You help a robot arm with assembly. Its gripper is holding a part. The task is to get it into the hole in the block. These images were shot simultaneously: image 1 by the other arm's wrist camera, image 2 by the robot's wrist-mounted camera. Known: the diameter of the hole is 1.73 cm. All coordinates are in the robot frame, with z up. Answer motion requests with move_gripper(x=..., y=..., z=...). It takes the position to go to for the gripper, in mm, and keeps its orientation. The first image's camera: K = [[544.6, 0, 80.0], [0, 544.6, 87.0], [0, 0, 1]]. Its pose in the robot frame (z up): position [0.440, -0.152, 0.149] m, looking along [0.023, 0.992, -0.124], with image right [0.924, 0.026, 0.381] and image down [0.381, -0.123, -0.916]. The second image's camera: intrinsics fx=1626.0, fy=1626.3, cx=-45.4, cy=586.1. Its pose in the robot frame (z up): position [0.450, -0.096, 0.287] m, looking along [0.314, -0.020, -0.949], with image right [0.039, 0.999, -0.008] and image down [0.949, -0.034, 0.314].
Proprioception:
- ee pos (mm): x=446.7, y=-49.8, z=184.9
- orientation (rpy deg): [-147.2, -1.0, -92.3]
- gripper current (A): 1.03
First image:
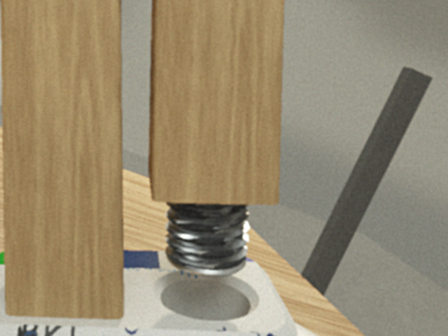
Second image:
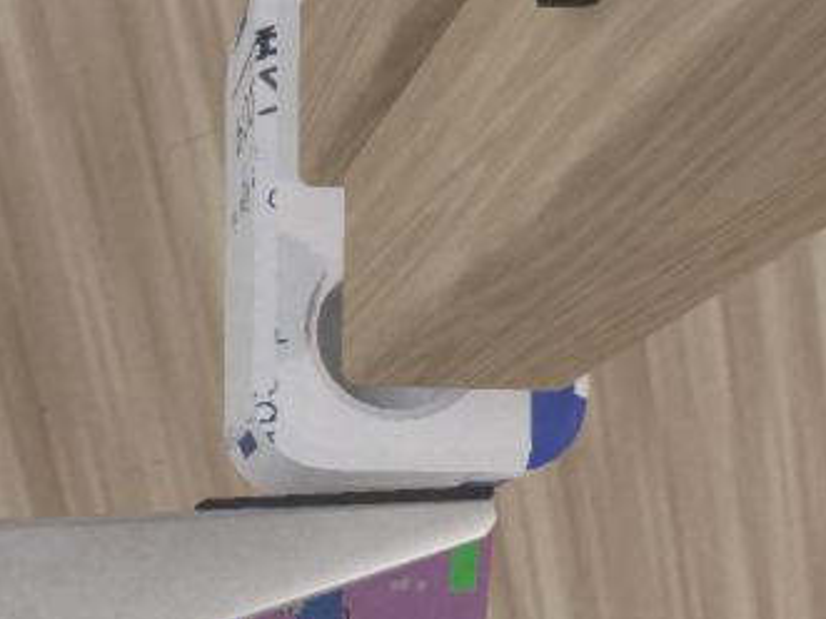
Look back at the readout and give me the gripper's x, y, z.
x=446.7, y=-49.8, z=184.9
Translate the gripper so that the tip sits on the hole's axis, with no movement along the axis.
move_gripper(x=446.7, y=-50.1, z=184.9)
